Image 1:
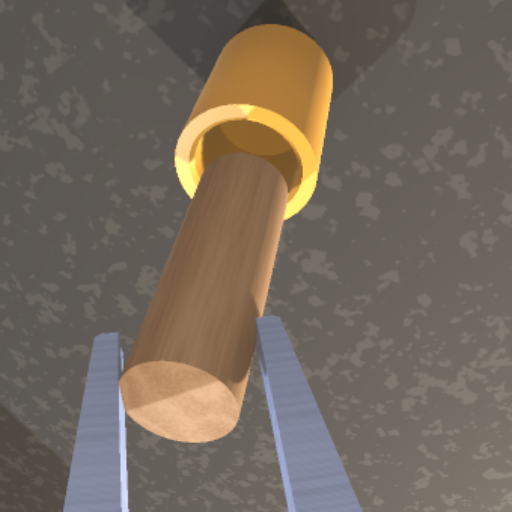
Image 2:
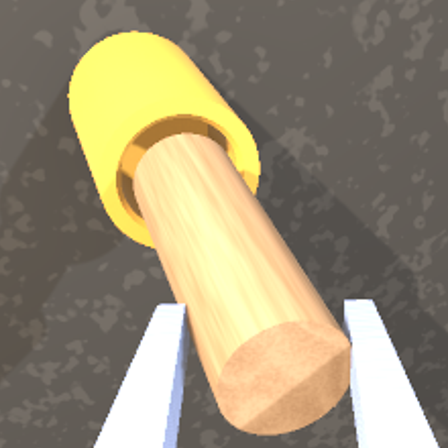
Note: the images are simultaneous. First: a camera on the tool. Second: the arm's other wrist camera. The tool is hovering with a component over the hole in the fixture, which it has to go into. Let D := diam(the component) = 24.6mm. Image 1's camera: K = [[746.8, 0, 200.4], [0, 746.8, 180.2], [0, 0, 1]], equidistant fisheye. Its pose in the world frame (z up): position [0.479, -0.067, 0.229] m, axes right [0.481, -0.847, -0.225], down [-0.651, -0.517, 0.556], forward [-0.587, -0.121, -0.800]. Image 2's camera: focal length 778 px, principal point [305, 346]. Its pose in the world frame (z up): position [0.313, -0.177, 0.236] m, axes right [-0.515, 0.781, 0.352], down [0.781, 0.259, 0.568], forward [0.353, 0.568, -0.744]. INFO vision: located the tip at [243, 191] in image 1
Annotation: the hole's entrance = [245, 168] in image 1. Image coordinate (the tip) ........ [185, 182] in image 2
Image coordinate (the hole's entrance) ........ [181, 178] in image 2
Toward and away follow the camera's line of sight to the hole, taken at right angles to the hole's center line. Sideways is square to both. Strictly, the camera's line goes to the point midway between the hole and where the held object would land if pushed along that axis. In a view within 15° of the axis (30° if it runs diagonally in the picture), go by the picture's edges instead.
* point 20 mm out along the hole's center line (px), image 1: [231, 210]
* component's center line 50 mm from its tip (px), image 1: [205, 315]
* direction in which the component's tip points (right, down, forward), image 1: [0.21, -0.54, 0.82]
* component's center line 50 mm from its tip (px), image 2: [243, 296]
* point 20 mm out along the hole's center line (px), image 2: [202, 213]
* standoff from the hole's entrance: 8 mm
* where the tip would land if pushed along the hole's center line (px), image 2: [177, 169]
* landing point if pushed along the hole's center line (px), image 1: [248, 175]

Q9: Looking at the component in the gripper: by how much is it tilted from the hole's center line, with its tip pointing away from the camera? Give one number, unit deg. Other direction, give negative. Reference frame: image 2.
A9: -1.0

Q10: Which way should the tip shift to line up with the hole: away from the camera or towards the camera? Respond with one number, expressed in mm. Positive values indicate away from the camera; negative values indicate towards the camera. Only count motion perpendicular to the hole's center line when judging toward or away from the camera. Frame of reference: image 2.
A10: 3

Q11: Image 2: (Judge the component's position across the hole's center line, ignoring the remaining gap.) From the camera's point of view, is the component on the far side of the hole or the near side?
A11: The near side

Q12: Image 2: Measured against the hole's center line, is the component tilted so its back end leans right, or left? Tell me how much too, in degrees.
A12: left, 1.3 deg

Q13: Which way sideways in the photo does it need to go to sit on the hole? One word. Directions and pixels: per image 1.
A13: left

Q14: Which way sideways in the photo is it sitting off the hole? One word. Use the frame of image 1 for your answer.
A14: right
